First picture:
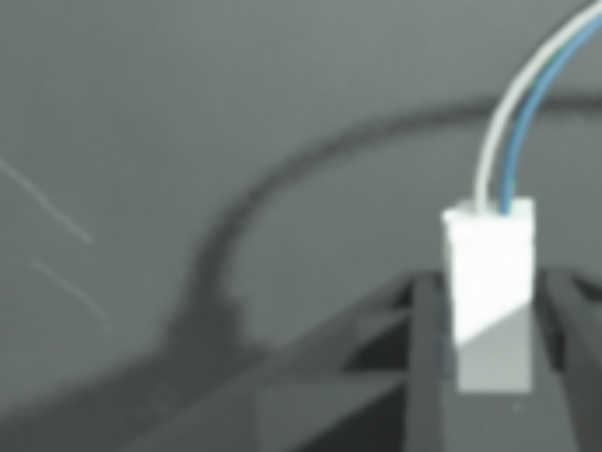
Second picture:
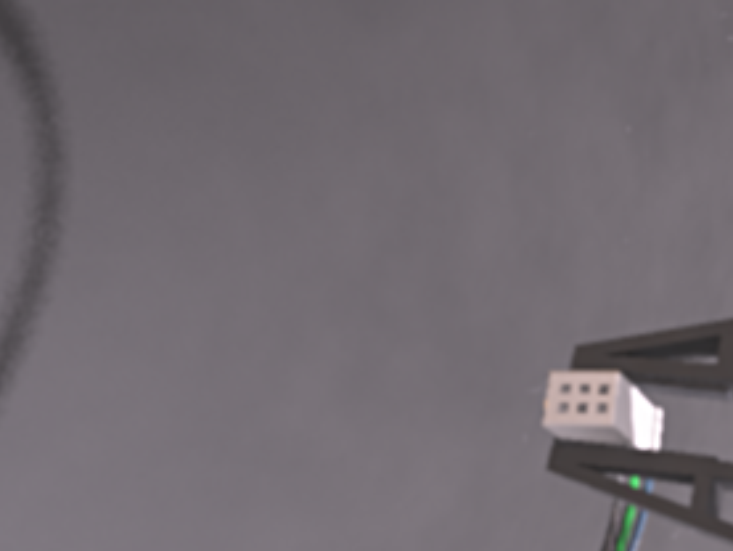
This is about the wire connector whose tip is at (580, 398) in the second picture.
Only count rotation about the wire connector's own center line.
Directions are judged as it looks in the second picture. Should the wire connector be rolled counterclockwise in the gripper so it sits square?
no
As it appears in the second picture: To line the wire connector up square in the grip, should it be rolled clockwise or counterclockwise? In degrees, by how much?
clockwise, 6.1 deg
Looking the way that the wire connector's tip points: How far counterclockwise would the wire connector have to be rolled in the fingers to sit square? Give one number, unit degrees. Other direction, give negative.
6.1
